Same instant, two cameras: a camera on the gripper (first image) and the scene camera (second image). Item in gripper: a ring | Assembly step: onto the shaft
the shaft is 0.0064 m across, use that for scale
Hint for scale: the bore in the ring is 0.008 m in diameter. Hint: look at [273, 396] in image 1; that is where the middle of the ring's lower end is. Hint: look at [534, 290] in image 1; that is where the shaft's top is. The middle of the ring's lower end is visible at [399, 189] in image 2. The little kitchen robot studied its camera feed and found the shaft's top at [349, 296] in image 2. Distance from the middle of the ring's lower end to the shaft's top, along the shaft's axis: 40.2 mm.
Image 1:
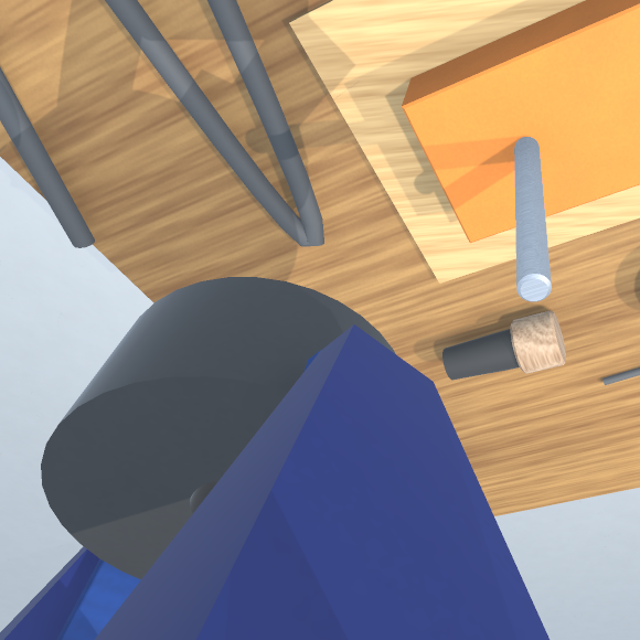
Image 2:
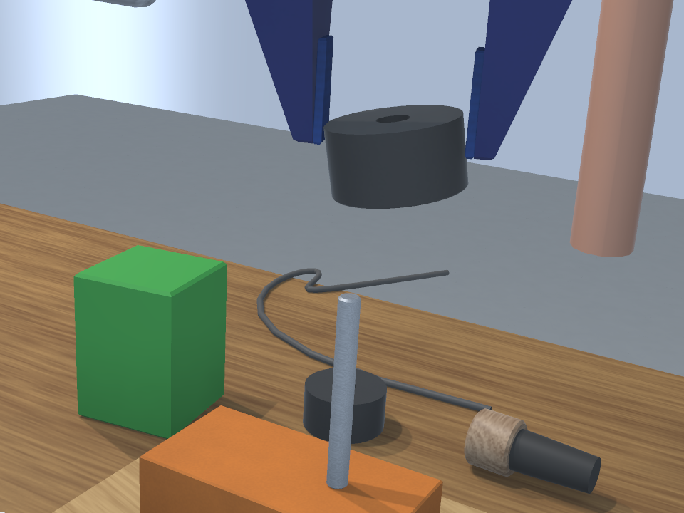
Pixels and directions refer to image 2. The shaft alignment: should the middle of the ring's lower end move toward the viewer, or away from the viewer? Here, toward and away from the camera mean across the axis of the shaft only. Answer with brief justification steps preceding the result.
Image 2: leading end at [399, 189], shaft at [349, 296]
Image 1: leading end at [273, 396], shaft at [534, 290]
Let g be the gap along the axis, d the offset away from image 2's camera, and s the offset to the right in image 2
s ≈ 10.6 mm
In image 2 it looks 25.4 mm out along the axis: 0.93 g + 0.36 d - 0.01 s = 25.4
In image 1 it looks -31.1 mm across the axis (right is positive): 0.69 d - 0.73 s = -31.1
Solving: g = 40.5 mm, d = -33.9 mm
Final answer: Away

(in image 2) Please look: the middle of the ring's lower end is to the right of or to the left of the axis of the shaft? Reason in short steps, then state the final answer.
Leading end at [399, 189], shaft at [349, 296]
Gap along the axis ≈ 40.2 mm
Pushed straight on, it lands at [386, 348]
Its miss has a component of 40.7 px to the right
Scale that way ≈ 3.83 px/mm
Offset = 40.7 / 3.83 = 10.6 mm
Final answer: Right

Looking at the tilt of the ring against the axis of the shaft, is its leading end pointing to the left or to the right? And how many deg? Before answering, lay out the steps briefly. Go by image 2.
Leading end at [399, 189]
10 mm back along its center line: [395, 147]
If it were straight, that would be at [403, 146]
The difference has a component of 7.5 px to the left
At about 4.4 px/mm, that's 7.5 / 4.4 = 1.7 mm
Its rear end leans asin(1.7 / 10) = 10° that way, so its leading end points to the right
Final answer: 10 degrees right
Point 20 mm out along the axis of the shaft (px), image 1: [538, 366]
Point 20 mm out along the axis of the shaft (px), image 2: [354, 227]
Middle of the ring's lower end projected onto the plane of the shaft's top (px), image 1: [342, 217]
